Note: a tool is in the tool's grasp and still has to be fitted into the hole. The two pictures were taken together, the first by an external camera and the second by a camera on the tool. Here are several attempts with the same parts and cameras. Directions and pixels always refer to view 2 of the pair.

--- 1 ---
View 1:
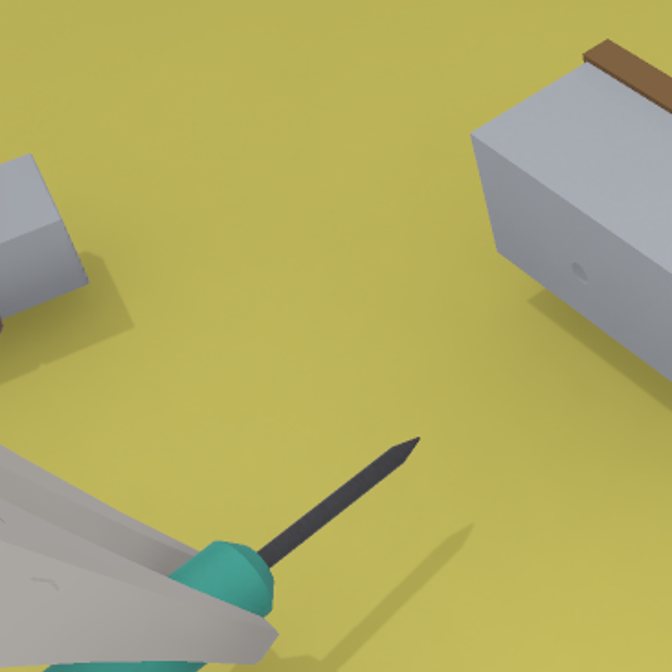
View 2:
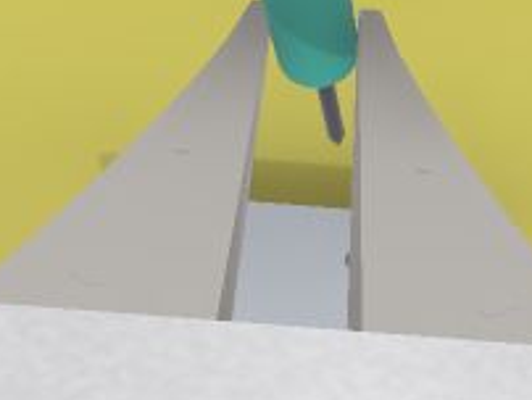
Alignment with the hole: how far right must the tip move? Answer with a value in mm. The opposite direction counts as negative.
4.3
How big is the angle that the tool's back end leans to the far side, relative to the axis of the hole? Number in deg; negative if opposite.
-5
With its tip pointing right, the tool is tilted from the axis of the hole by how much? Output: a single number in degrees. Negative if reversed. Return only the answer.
8
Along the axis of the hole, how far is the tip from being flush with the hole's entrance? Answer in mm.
27.3 mm

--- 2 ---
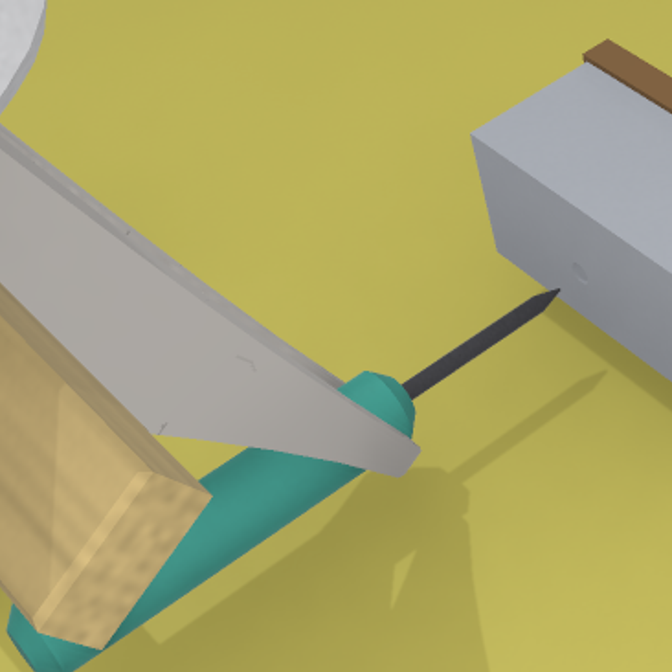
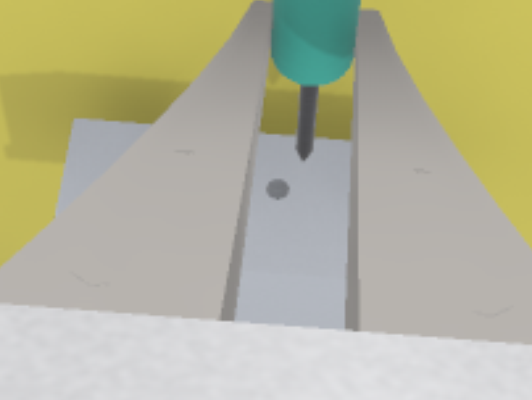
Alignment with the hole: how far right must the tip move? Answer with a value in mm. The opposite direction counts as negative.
-2.9
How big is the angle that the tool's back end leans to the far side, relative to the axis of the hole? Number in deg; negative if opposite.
0
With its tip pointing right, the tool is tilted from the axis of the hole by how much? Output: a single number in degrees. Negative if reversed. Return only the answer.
0
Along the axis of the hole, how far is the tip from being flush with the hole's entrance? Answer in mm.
1.3 mm
